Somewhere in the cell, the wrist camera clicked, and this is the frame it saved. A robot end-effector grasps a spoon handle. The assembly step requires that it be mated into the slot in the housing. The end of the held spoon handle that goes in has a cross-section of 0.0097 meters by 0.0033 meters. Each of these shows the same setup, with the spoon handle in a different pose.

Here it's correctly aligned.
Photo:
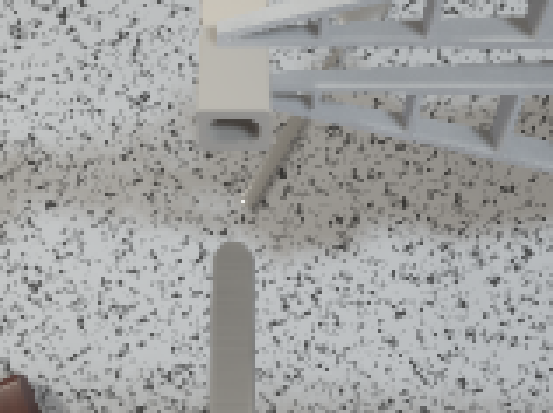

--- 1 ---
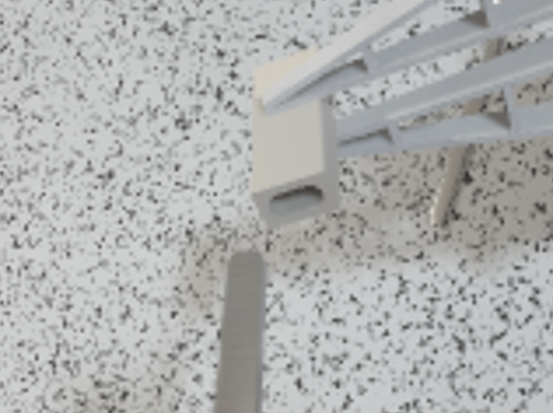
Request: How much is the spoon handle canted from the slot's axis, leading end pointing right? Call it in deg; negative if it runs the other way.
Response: 2

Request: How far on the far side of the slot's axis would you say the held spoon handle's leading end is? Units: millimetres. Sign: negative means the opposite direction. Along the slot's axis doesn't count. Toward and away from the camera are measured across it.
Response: 2

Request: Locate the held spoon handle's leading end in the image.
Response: (247, 253)

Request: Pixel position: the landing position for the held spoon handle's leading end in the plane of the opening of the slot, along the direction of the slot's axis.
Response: (248, 209)

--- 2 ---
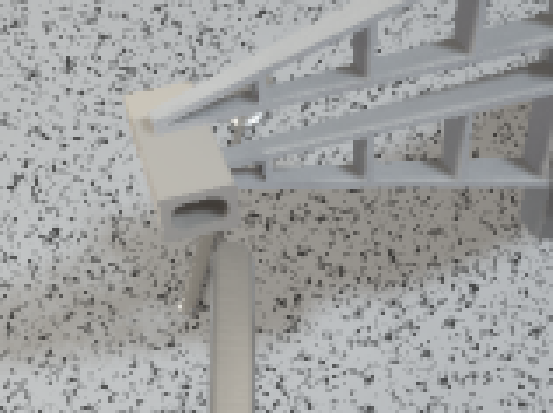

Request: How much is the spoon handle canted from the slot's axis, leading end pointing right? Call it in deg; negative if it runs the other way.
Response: 16

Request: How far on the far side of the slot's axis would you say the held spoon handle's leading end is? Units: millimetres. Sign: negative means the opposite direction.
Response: 3

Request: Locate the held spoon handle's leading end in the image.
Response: (233, 244)

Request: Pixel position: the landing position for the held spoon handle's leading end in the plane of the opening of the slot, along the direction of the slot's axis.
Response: (221, 215)

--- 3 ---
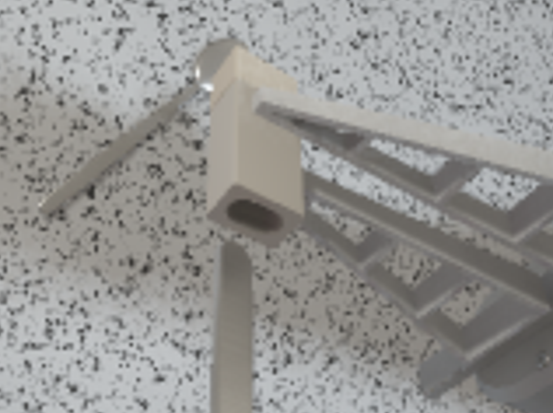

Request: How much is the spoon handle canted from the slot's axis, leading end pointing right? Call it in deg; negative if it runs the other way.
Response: 0

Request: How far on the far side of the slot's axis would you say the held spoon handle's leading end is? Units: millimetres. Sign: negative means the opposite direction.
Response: 8

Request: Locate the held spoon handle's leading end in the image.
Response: (233, 244)

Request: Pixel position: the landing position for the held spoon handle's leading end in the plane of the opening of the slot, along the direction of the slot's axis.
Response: (233, 241)

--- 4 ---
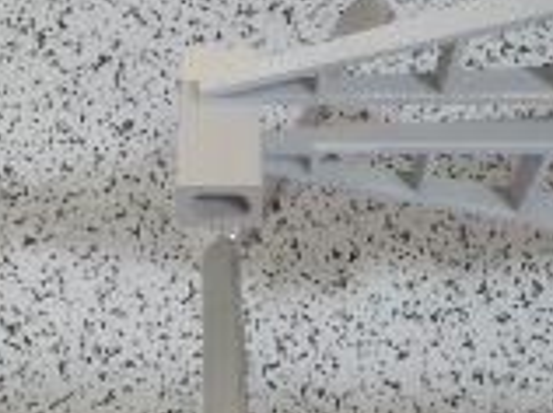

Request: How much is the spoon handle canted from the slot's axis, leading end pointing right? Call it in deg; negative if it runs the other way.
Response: -2

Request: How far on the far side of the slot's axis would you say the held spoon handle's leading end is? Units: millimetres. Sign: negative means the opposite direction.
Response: 10

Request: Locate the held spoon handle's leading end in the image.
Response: (219, 243)

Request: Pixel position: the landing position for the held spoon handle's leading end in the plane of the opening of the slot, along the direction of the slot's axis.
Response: (219, 239)

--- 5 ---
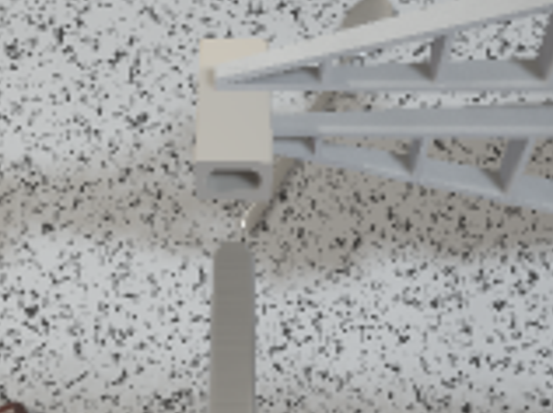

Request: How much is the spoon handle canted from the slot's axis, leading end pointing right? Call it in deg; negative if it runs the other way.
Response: 0

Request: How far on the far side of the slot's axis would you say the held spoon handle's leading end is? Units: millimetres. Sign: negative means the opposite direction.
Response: -1

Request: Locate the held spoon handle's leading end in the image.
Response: (233, 244)

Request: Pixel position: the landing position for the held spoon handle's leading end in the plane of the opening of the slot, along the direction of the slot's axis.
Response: (233, 177)

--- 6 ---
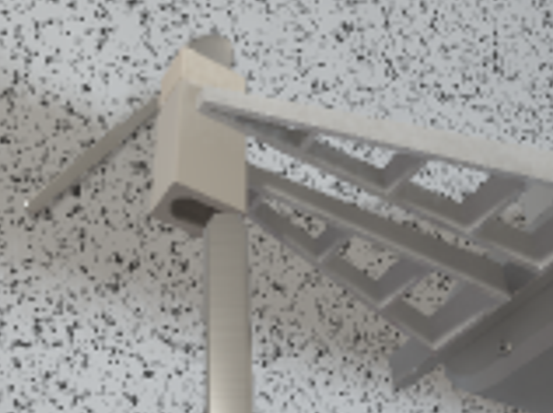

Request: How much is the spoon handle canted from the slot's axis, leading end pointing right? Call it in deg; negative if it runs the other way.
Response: -2

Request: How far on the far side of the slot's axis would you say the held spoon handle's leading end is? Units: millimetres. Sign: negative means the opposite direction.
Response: -5

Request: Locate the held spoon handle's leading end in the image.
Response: (225, 216)

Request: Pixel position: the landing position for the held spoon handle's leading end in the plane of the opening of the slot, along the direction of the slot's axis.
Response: (225, 198)

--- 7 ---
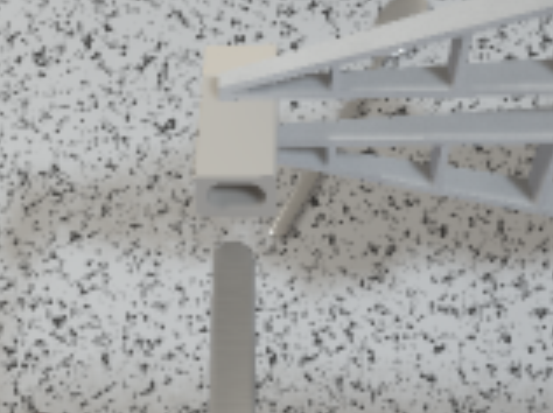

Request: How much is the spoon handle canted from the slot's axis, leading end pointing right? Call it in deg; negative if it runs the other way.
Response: -2

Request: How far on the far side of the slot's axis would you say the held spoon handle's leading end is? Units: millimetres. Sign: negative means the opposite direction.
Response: 5

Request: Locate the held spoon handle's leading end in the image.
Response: (233, 244)

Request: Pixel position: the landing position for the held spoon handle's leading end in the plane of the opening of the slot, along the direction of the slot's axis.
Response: (235, 211)
